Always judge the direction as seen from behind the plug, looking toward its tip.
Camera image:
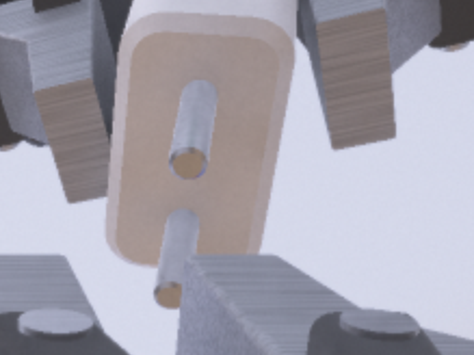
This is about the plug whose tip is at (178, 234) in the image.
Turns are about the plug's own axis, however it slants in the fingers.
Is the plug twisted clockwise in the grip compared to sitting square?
No
